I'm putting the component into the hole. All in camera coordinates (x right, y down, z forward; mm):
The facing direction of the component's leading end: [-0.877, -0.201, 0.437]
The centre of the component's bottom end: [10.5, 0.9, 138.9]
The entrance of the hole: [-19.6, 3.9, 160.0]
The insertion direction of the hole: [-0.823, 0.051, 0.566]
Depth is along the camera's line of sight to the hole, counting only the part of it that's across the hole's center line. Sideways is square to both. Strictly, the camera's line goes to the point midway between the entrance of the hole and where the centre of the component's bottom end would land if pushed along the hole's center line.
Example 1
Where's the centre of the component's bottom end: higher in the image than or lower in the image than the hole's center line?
higher
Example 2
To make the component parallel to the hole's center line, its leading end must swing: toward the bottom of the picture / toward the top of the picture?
down
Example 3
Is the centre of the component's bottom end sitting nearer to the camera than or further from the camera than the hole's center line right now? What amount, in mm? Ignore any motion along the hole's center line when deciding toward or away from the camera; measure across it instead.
nearer, 0.3 mm
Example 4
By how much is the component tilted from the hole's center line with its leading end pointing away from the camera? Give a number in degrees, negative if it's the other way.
-8
